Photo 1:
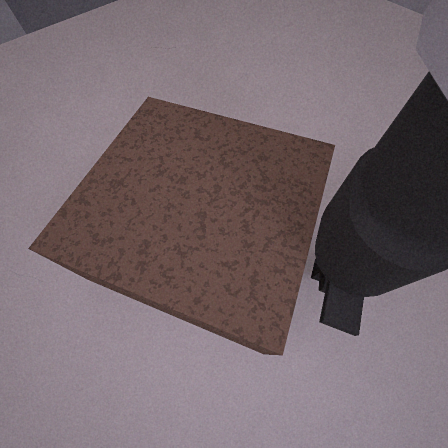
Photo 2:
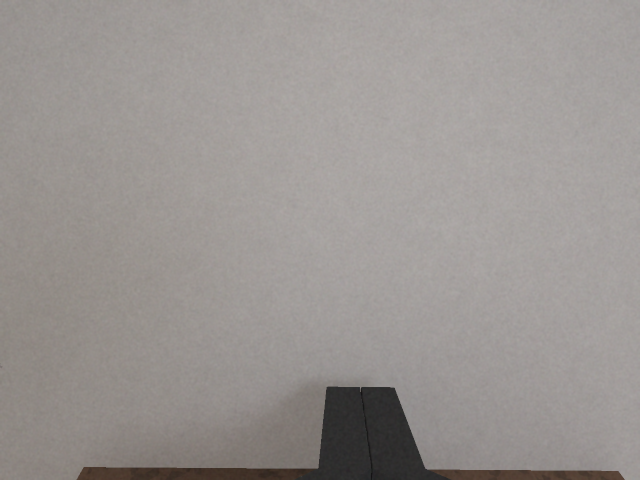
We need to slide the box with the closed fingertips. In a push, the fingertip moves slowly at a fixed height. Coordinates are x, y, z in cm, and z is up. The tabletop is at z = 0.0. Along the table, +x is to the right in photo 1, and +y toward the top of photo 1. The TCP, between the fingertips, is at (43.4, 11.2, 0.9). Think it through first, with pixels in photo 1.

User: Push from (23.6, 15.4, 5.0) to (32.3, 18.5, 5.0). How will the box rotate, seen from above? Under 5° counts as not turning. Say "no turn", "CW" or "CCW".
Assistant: Center of mass: (202, 217)
Path: (60, 201) to (182, 167)
Looking along the push, its line passes 4.0 cm left of the center of mass.
Pushing on the left turns it clockwise.
Answer: CW
